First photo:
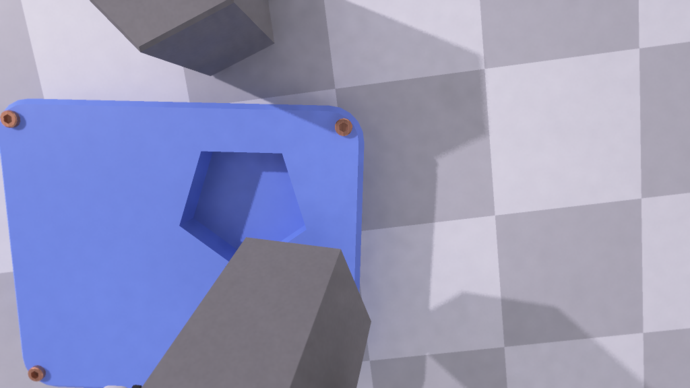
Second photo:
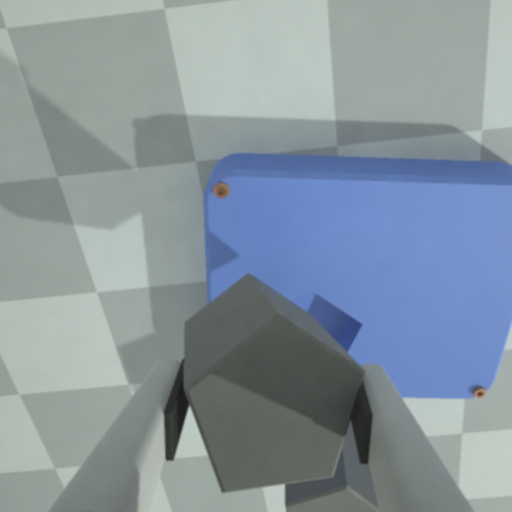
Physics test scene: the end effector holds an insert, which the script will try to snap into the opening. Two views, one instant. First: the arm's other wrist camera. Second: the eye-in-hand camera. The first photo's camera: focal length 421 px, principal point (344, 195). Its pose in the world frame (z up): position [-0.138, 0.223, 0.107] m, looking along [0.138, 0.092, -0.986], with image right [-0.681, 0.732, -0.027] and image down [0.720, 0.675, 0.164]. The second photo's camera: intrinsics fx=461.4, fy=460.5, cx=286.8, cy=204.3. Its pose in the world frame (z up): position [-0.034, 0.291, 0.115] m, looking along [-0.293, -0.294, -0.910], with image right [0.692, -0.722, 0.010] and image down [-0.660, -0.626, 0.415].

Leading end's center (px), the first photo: (299, 290)
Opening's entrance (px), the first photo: (242, 207)
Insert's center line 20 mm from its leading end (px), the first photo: (266, 364)
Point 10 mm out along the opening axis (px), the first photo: (231, 215)
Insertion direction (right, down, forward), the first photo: [0.03, -0.16, 0.99]
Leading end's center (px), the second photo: (248, 337)
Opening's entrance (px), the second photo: (307, 336)
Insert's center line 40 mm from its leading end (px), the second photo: (276, 404)
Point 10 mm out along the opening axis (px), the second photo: (309, 358)
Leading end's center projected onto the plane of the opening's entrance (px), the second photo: (252, 296)
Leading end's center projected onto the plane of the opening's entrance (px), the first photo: (308, 264)

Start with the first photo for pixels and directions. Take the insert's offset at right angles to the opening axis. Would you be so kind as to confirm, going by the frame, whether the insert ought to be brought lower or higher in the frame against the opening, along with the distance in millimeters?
Higher, 15.9 mm

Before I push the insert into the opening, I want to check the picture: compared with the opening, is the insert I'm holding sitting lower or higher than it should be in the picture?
lower

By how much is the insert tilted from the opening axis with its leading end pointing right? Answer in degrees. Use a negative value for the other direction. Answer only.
11

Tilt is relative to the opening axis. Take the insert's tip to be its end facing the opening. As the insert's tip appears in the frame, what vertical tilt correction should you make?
Tip tilted down

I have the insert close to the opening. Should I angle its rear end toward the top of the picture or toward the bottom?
Top
